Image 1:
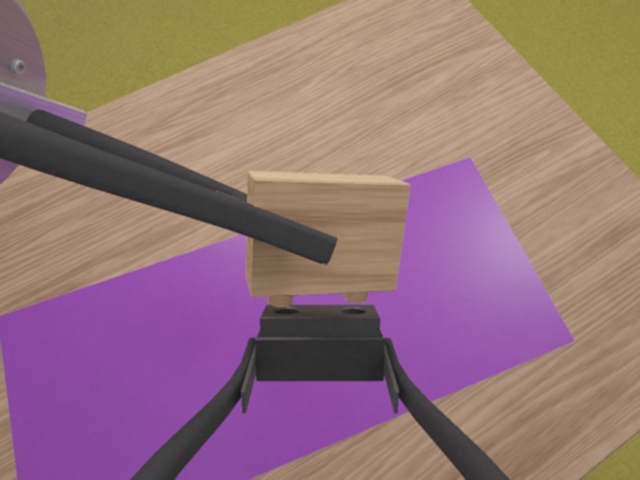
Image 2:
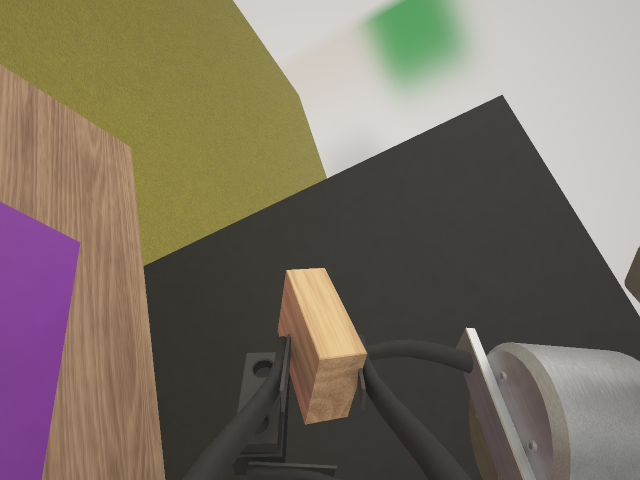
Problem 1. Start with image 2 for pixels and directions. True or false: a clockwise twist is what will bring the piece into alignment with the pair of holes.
True
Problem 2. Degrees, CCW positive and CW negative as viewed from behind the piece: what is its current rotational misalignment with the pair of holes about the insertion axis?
16°
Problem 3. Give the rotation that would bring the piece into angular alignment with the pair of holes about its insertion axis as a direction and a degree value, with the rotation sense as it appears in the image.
clockwise 16 deg
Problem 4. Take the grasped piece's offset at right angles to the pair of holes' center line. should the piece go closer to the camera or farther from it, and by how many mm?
farther from the camera, 4 mm
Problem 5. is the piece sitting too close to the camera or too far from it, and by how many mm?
too close to the camera, 4 mm
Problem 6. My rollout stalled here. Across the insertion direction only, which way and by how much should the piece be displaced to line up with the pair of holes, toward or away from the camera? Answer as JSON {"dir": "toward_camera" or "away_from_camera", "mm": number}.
{"dir": "away_from_camera", "mm": 4}
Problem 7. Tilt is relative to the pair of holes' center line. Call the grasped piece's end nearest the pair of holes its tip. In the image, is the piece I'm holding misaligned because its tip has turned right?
No
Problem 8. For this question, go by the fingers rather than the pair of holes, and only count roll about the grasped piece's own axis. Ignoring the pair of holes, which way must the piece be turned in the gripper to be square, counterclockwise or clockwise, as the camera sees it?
It must be turned clockwise in the gripper.
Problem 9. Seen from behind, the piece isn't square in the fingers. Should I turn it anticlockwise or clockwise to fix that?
clockwise
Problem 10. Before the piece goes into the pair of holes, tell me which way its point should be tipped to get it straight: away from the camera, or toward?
Away
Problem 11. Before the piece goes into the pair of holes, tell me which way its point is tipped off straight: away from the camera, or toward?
Toward
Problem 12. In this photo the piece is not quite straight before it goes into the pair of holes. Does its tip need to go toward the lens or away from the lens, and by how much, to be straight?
Away from the lens, 3°
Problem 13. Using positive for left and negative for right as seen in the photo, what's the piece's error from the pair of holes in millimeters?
-20 mm
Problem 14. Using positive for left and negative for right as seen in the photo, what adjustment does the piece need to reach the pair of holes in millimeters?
+20 mm
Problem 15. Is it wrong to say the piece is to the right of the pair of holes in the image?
No
